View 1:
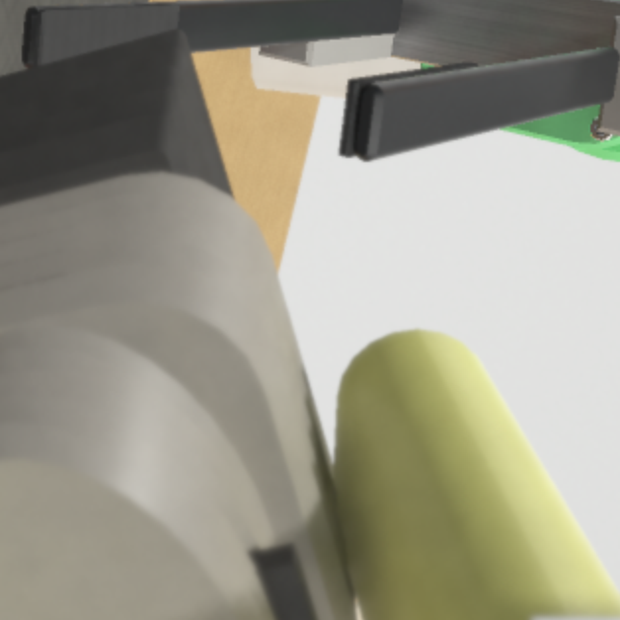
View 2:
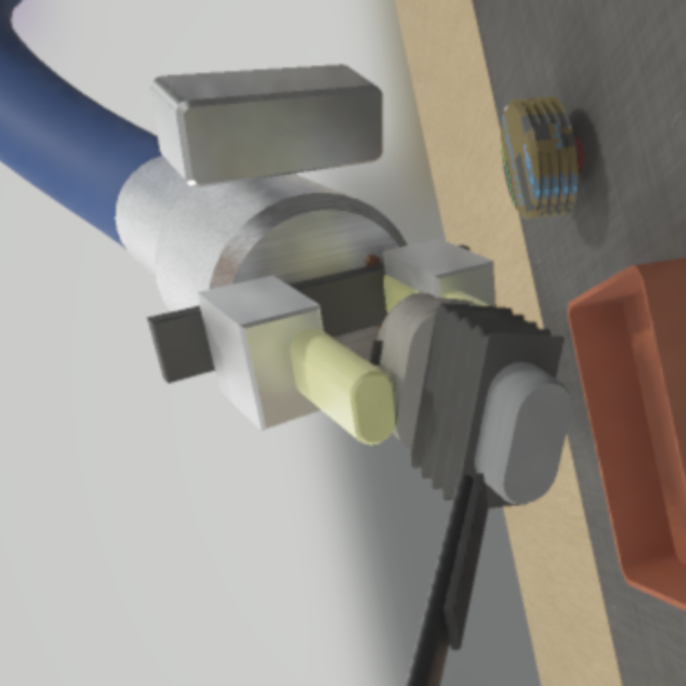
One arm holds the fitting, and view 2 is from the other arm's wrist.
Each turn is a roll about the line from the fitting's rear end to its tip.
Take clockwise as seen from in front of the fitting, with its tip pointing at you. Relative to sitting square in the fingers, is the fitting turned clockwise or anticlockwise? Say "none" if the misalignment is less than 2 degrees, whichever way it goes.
clockwise
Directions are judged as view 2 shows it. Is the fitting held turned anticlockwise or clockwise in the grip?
clockwise
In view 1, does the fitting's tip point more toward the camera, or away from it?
away
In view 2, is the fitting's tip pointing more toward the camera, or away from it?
toward
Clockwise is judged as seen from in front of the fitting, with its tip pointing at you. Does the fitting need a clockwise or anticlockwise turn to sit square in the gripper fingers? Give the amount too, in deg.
anticlockwise, 17 degrees
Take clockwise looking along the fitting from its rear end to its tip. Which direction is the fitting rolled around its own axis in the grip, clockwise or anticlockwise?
anticlockwise
